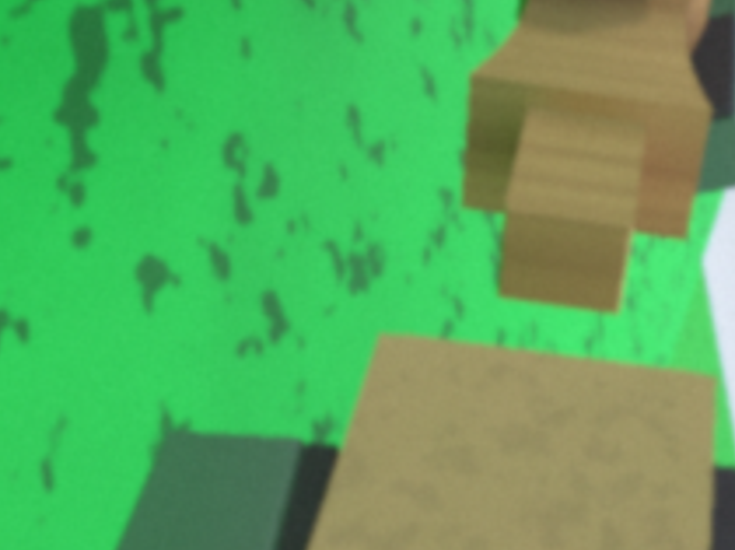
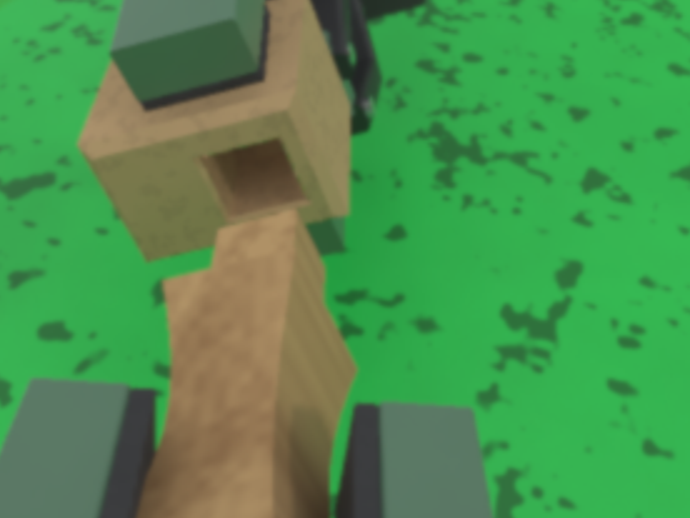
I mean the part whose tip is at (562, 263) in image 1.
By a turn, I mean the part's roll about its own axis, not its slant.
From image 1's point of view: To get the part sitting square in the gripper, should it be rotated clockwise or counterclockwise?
Counterclockwise
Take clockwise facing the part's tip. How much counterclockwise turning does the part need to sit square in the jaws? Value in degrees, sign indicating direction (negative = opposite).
25
